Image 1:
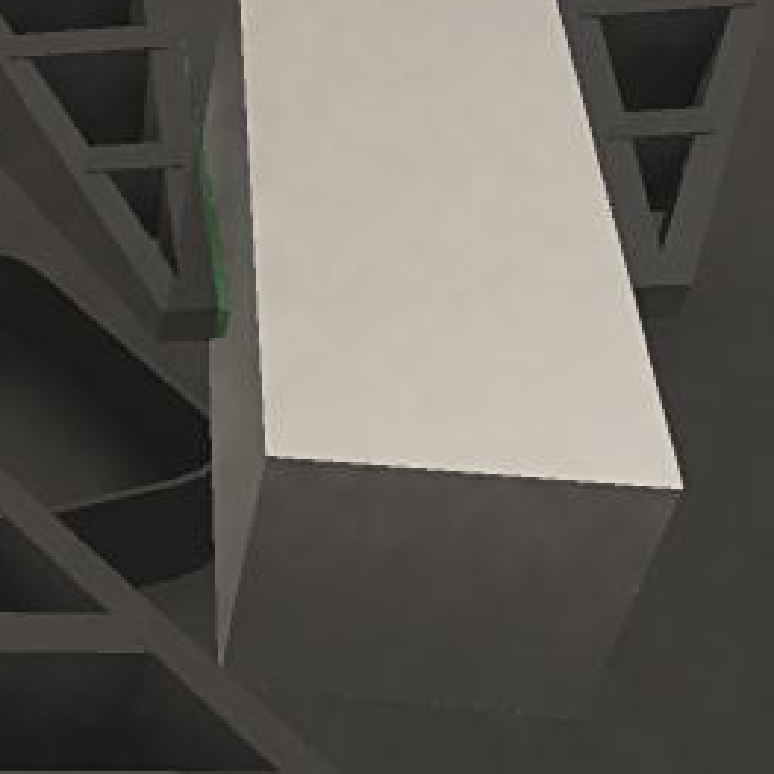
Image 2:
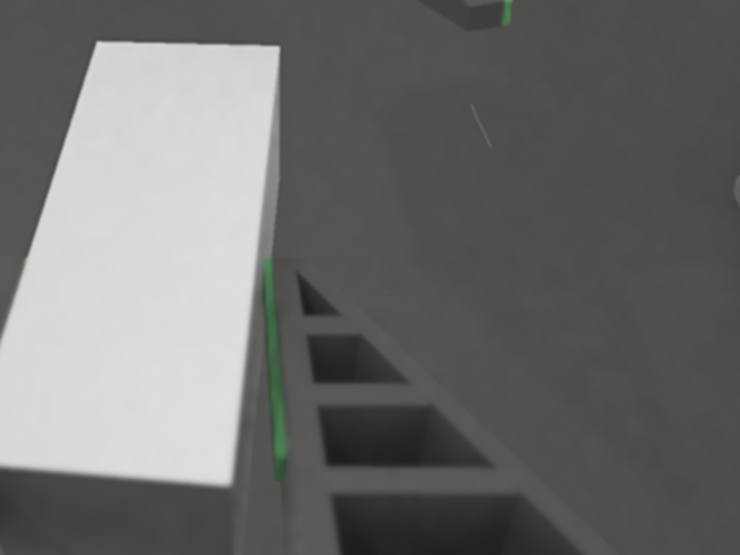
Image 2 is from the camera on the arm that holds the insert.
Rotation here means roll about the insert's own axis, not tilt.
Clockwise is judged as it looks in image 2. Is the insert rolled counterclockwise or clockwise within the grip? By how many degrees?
3° counterclockwise
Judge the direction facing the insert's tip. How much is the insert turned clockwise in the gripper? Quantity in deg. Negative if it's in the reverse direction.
3
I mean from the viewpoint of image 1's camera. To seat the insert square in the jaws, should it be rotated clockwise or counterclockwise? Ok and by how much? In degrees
3° counterclockwise
